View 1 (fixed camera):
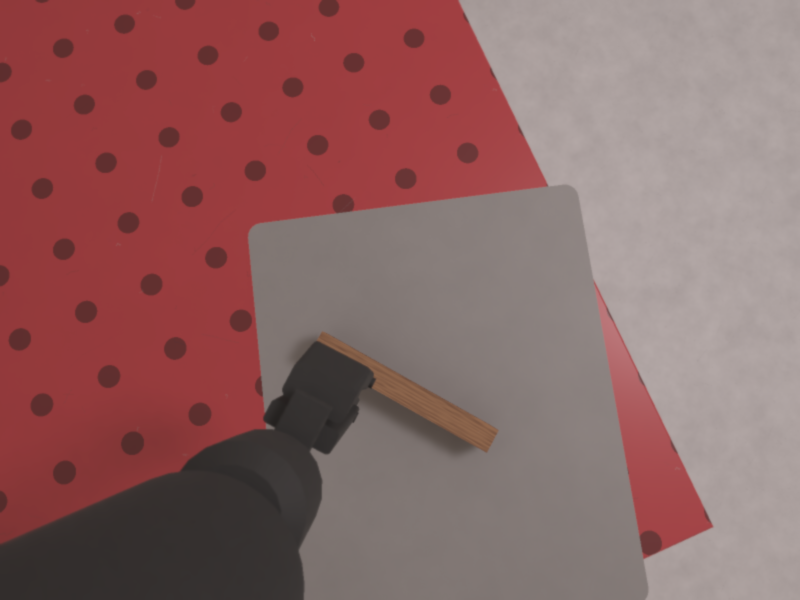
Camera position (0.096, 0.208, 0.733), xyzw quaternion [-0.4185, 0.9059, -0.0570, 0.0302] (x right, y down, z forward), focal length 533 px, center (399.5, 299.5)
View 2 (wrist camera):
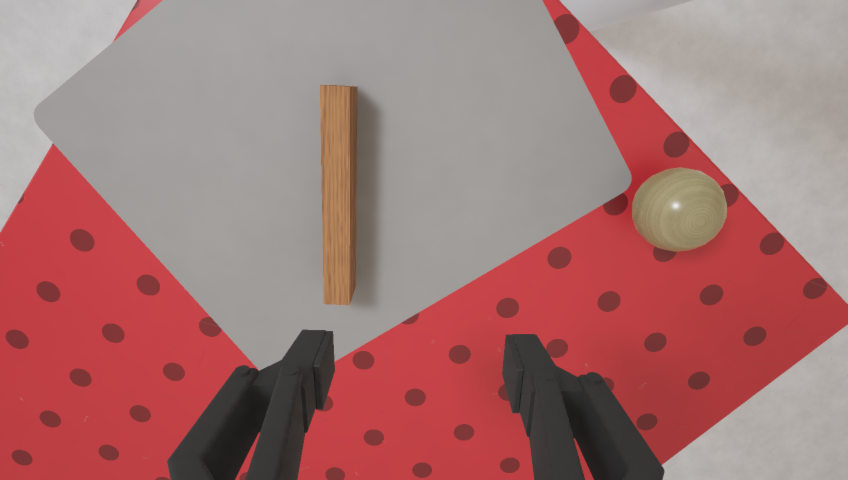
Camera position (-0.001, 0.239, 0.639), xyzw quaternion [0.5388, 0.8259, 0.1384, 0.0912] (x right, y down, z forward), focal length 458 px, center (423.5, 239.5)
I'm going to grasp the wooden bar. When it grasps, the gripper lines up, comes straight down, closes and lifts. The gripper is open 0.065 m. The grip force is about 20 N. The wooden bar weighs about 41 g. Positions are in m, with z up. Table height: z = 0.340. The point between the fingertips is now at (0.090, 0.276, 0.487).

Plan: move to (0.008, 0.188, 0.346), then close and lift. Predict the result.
The fingers miss it, and close on air.

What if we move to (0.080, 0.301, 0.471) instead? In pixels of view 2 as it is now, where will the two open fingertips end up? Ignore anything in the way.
(406, 330) and (561, 333)

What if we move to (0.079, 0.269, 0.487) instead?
(326, 320) and (500, 323)
